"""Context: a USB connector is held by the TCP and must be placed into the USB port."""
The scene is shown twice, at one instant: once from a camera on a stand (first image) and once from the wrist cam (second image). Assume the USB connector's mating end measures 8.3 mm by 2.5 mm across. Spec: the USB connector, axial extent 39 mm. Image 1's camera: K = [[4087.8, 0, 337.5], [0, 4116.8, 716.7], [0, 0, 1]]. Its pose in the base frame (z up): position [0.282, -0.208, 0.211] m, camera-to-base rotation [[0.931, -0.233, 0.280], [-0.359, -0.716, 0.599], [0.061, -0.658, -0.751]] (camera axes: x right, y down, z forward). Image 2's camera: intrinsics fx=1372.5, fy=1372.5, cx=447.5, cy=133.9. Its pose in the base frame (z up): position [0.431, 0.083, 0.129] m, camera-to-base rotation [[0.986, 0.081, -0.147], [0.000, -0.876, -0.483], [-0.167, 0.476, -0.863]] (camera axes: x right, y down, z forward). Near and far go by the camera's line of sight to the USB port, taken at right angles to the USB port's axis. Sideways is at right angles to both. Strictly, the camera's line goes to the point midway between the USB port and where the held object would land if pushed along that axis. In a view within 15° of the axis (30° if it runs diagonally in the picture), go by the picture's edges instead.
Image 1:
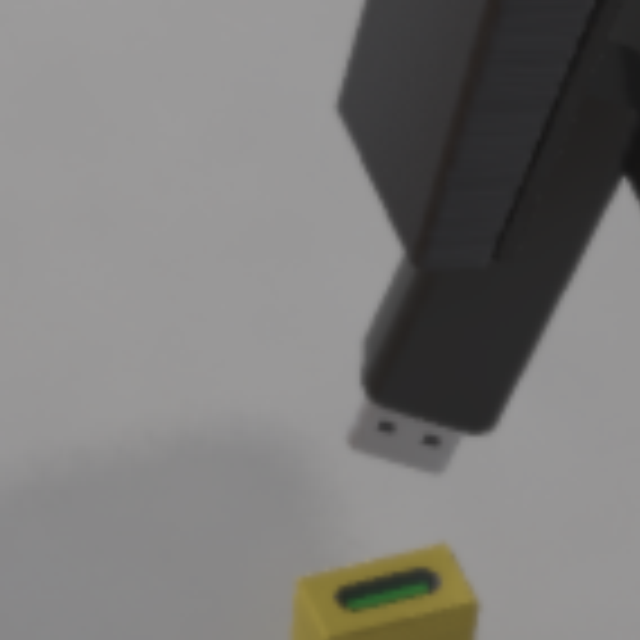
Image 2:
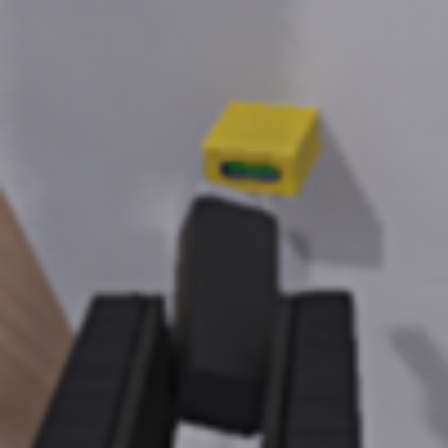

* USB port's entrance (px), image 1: (387, 589)
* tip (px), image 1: (394, 454)
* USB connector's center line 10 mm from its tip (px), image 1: (441, 359)
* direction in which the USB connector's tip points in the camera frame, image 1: [-0.34, 0.67, 0.66]
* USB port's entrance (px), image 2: (249, 172)
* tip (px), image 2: (229, 196)
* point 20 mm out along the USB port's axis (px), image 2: (202, 254)
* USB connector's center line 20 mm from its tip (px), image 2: (227, 293)
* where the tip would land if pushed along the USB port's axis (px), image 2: (255, 151)
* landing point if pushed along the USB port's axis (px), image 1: (384, 557)
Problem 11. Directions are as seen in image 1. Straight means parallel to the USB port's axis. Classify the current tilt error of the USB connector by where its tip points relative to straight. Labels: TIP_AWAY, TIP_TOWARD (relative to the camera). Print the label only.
TIP_TOWARD
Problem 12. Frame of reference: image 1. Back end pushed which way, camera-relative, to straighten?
Toward the camera.
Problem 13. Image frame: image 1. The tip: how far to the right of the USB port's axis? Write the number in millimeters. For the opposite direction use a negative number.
-1
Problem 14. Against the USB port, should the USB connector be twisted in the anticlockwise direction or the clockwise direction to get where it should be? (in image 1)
anticlockwise
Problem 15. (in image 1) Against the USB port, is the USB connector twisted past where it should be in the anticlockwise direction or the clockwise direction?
clockwise
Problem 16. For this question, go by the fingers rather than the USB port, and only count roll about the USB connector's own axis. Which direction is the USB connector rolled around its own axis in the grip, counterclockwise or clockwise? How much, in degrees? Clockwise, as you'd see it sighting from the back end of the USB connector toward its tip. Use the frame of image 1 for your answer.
clockwise, 24.2°
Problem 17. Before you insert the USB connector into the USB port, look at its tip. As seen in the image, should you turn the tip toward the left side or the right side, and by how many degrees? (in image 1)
The right side, 16.1 degrees
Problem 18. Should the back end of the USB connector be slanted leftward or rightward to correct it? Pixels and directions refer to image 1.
It should be slanted leftward.
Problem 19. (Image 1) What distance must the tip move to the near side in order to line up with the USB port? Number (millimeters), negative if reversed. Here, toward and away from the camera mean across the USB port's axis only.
3
